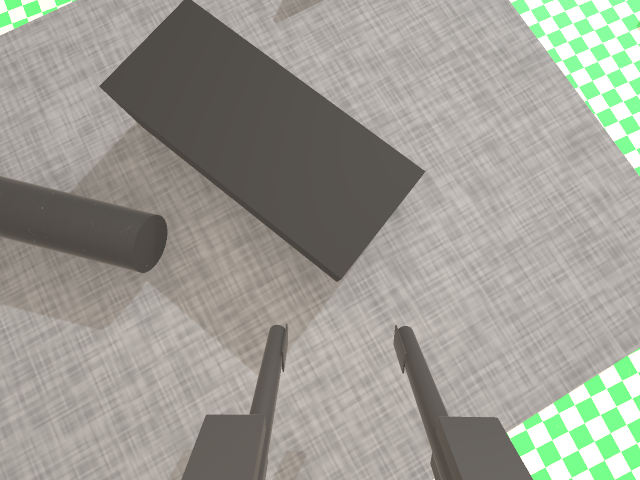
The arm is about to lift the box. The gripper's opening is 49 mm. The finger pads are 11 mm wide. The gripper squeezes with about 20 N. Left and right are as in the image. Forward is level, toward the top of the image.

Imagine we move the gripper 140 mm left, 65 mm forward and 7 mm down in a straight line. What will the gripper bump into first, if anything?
Nothing
